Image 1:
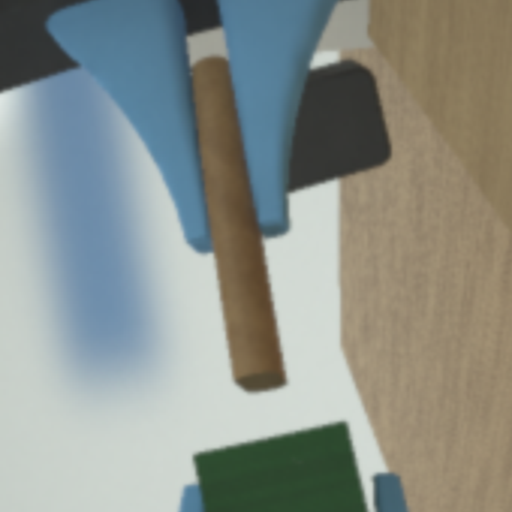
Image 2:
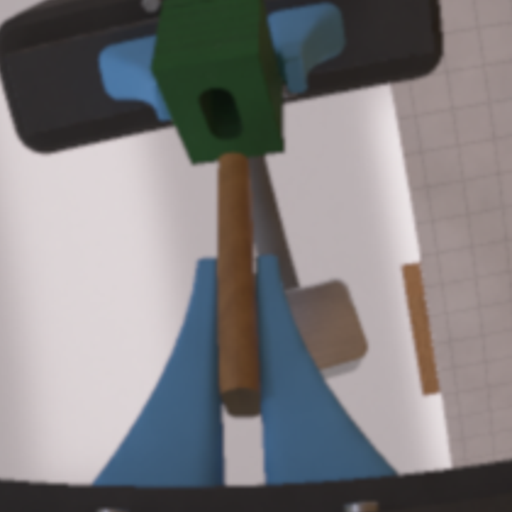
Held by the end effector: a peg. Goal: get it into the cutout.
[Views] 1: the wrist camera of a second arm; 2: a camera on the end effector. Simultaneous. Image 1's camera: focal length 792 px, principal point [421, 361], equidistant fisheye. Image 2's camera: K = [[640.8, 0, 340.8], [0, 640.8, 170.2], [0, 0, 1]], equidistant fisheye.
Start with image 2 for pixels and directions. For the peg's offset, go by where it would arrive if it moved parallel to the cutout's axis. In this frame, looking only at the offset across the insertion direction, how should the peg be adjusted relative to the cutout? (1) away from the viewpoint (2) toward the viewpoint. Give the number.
2
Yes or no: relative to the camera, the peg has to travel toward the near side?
Yes
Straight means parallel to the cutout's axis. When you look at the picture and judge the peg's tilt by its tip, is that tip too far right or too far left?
The tip is too far left.
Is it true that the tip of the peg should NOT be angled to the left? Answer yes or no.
yes
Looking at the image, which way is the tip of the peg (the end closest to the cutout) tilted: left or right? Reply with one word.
left
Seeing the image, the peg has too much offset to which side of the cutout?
The right
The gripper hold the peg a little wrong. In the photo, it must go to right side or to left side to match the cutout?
Left side
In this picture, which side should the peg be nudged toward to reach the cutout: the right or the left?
It should be nudged toward the left.
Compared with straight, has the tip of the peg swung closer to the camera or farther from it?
farther
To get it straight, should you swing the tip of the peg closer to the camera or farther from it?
closer
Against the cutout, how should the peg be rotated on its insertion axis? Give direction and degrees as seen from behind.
Anticlockwise 8.0°
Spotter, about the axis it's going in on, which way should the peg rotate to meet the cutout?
Counterclockwise
